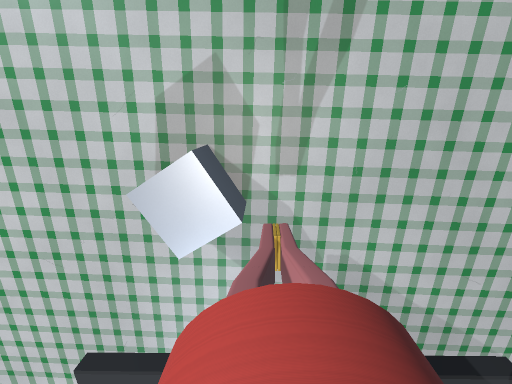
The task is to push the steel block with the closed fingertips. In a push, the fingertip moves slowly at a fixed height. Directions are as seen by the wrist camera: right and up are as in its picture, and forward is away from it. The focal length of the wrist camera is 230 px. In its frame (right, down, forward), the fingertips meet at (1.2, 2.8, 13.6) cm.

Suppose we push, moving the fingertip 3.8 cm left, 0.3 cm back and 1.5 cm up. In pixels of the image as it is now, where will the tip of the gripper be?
(210, 214)

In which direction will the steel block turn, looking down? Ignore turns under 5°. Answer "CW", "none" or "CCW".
CCW

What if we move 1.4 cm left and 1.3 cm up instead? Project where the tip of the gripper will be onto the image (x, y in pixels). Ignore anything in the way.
(252, 216)

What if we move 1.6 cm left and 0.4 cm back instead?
(248, 240)

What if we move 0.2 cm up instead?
(275, 236)
